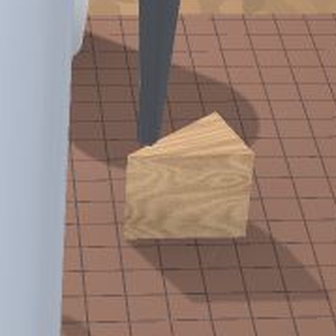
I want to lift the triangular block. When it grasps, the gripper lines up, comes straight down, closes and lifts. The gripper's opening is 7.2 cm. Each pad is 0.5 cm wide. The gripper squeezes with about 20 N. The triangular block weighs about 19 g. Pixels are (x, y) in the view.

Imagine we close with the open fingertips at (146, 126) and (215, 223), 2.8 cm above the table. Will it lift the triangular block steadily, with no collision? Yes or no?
Yes
